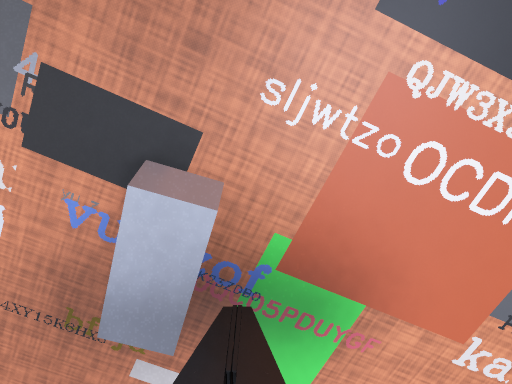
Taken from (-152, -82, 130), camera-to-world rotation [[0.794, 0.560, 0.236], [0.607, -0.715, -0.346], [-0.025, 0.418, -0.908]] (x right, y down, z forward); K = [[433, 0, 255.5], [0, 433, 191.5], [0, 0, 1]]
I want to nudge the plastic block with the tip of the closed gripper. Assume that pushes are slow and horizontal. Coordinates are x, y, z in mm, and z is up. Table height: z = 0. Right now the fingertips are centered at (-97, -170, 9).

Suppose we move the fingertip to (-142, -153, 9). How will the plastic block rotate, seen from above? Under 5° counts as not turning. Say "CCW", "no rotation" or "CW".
CCW
